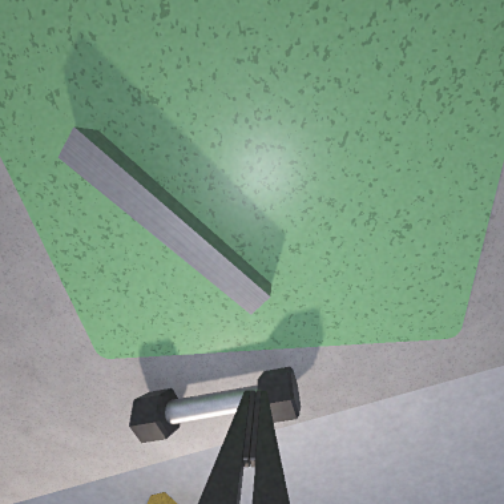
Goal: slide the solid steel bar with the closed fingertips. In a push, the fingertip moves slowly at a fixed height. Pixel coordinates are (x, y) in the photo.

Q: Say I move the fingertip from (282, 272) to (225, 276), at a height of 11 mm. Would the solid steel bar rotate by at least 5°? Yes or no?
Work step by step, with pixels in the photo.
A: In the photo, it goes mostly left.
The center of mass is at (181, 230).
The push's line passes below the center of mass.
Pushing left, below the center of mass, turns it clockwise.
Answer: Yes
